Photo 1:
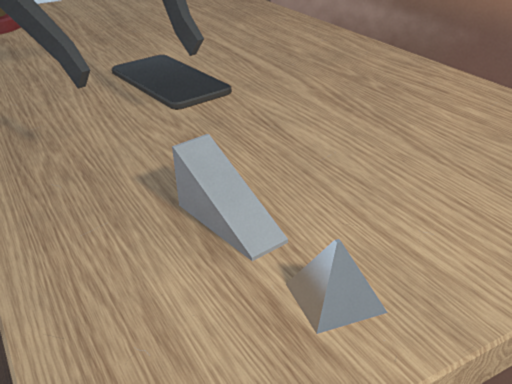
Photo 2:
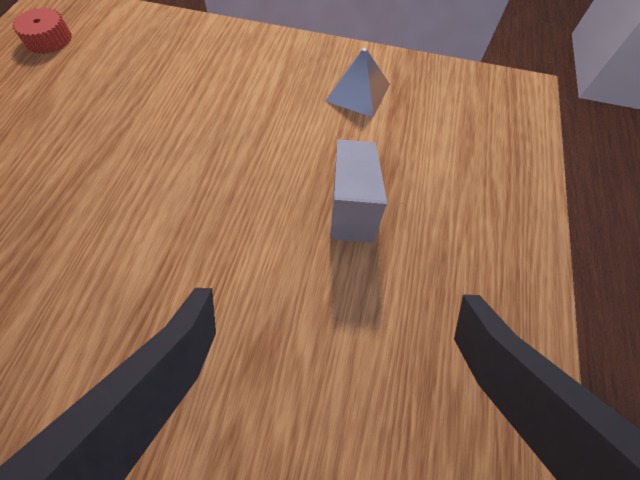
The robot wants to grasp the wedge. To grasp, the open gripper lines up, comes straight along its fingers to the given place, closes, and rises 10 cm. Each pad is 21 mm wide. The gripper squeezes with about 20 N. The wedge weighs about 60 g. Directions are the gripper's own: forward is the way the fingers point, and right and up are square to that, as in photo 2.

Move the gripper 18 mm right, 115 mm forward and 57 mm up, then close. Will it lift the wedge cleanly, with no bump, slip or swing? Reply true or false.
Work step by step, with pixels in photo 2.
Open fingertips: [284, 127] and [438, 132]
Their height above the table: 53 mm
Way in: clear.
Between the pads: nothing. They close 16 mm to the side of it.
Answer: false
